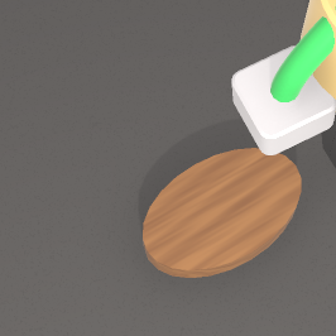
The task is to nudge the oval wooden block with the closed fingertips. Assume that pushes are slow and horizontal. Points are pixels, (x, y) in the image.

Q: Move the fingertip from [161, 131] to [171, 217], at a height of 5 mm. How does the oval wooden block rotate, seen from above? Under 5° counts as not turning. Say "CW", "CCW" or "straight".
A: CCW
